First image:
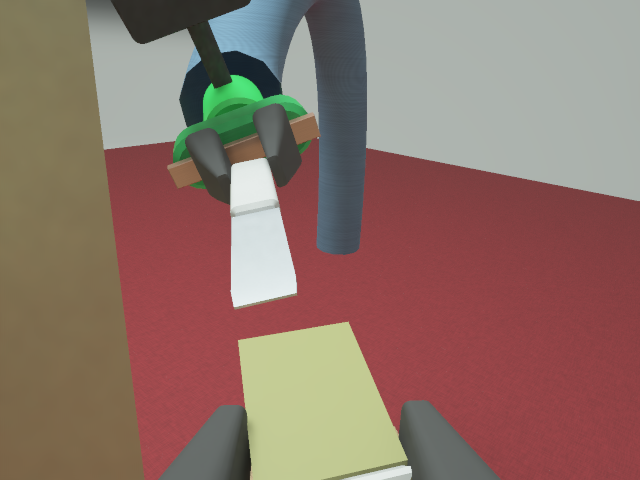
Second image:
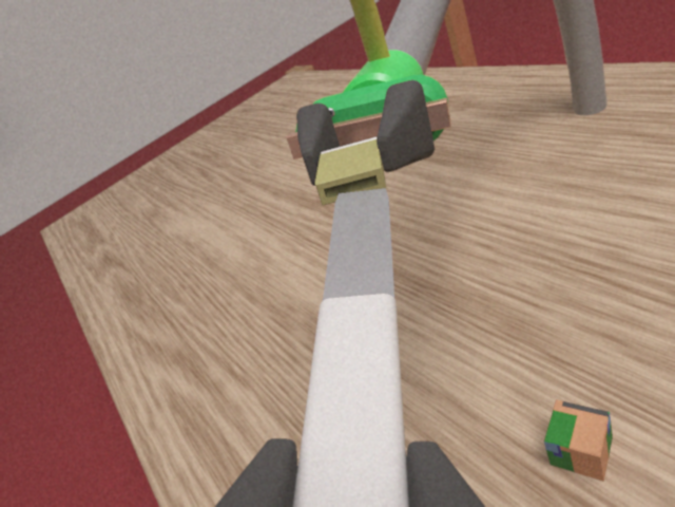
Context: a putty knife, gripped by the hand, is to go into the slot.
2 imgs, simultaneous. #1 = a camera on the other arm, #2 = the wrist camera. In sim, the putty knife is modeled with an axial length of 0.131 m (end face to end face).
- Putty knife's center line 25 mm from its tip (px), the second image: (361, 226)
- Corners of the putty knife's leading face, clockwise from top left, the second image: (338, 193), (385, 188), (385, 190), (339, 195)
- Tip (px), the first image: (265, 301)
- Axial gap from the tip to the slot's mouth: 15.9 mm
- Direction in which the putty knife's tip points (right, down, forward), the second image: [0.06, -0.57, 0.82]
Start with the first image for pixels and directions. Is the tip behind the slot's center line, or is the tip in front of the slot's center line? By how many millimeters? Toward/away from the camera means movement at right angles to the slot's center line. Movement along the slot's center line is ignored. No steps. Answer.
3.5 mm in front
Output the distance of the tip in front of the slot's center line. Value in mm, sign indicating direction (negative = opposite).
3.5
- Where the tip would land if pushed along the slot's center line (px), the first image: (273, 339)
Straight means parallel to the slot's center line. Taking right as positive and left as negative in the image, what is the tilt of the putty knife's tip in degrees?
-3°
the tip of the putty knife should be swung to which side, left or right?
right
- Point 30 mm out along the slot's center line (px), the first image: (277, 278)
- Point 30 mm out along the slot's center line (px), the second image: (350, 218)
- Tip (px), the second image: (362, 192)
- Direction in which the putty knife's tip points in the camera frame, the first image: [0.17, 0.42, -0.89]
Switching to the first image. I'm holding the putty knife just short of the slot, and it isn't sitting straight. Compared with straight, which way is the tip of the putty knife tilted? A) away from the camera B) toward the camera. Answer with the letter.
B
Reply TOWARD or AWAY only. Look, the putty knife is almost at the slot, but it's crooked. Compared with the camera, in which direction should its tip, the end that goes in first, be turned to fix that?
AWAY
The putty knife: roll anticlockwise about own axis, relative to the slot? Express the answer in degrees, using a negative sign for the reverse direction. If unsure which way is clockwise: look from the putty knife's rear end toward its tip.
-7
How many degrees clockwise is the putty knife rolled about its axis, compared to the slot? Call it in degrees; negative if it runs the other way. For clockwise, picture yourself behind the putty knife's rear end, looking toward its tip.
7
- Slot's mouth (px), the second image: (350, 186)
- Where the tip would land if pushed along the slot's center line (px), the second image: (361, 177)
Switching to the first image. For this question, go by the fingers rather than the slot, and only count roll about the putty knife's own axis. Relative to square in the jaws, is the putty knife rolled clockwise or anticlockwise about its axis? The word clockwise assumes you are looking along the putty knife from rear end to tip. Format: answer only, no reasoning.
Anticlockwise
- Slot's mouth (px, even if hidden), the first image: (295, 344)
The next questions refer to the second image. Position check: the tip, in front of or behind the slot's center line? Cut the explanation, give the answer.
In front
